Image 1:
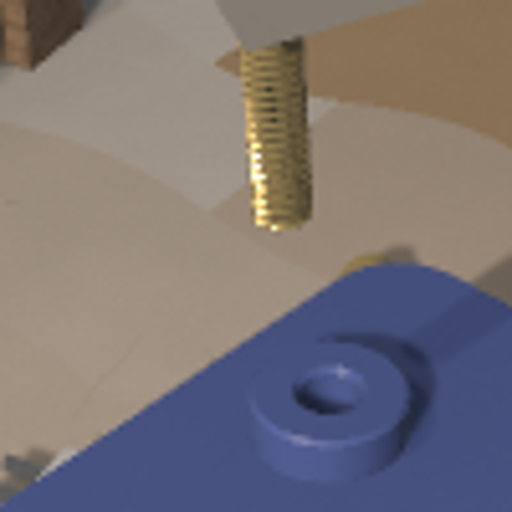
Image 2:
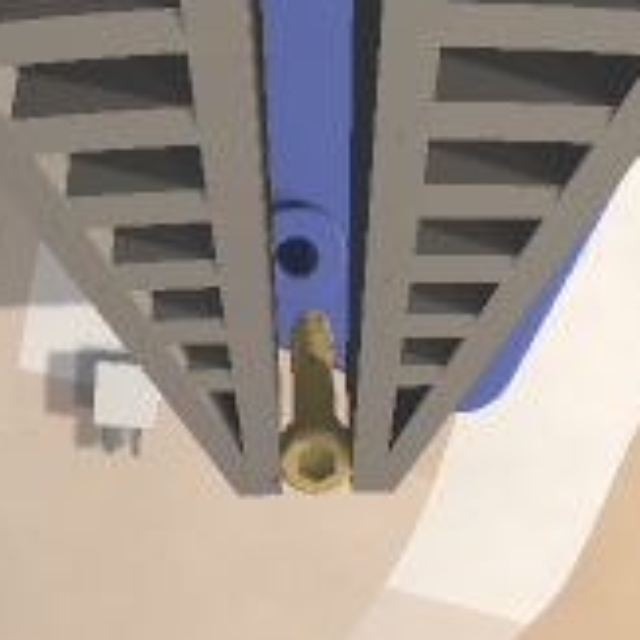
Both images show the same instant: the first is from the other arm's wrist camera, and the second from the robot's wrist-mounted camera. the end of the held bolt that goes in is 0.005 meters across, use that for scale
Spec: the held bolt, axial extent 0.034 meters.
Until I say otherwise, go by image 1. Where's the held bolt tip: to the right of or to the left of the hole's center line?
Left
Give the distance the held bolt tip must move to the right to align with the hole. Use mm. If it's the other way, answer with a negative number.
+4.1
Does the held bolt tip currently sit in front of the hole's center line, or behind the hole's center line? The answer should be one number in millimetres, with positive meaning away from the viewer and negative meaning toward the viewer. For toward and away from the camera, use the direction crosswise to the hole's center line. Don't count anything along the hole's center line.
-0.6
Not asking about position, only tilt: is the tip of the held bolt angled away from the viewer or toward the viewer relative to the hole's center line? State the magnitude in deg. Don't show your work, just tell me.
Toward, 1°
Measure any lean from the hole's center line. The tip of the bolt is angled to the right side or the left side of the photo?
It is angled to the right side.
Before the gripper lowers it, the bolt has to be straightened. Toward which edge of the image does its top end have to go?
Right
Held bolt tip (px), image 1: (282, 215)
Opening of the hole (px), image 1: (329, 389)
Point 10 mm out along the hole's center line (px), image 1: (332, 289)
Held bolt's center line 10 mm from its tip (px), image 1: (274, 93)
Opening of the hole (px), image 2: (294, 257)
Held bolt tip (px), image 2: (310, 326)
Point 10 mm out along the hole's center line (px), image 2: (294, 280)
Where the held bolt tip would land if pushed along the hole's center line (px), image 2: (309, 282)
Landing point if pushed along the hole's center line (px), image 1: (282, 394)
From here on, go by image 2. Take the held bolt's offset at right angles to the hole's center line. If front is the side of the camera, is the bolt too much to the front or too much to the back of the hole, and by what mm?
Too much to the back, 3.7 mm.
